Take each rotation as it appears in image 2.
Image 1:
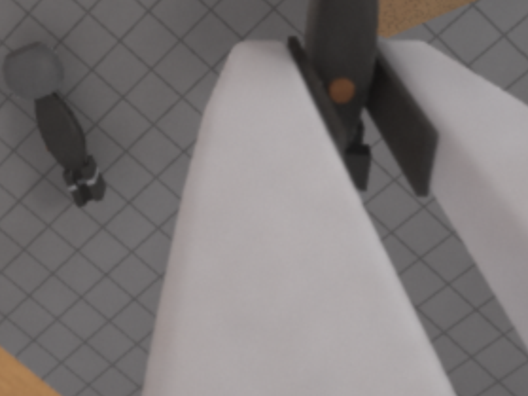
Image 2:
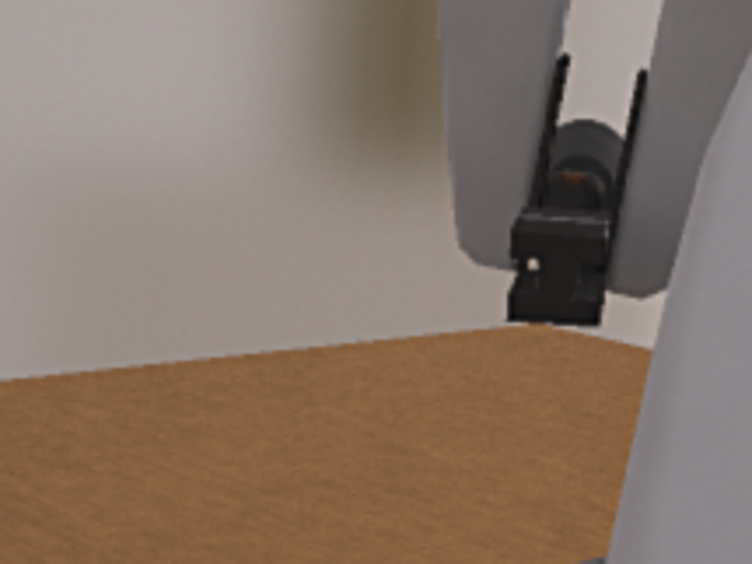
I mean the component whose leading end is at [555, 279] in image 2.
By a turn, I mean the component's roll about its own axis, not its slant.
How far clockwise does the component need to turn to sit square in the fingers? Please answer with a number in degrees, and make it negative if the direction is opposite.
+8.1

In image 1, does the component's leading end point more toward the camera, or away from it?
away
